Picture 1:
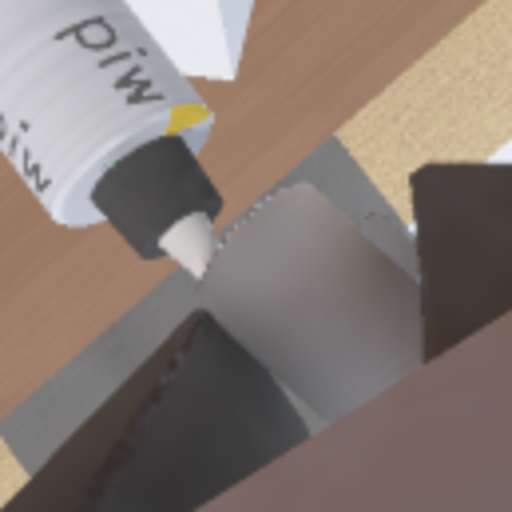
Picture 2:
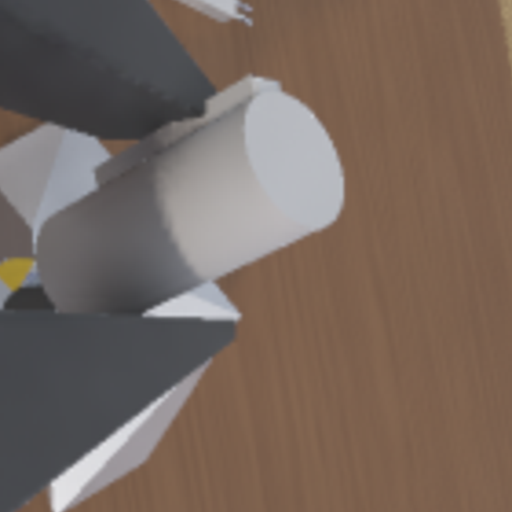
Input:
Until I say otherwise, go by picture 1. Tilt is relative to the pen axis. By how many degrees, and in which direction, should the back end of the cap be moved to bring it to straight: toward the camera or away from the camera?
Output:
3°, away from the camera
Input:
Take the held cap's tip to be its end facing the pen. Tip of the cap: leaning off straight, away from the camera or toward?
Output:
Away
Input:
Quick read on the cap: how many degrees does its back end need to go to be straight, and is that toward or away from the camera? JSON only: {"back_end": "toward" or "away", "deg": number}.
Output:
{"back_end": "away", "deg": 3}
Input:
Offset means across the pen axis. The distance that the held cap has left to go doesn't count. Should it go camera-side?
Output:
No.
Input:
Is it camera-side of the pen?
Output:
Yes.
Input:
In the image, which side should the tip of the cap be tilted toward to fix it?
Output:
Right
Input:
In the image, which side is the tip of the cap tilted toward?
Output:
Left
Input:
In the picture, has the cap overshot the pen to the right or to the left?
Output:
It has overshot to the right.
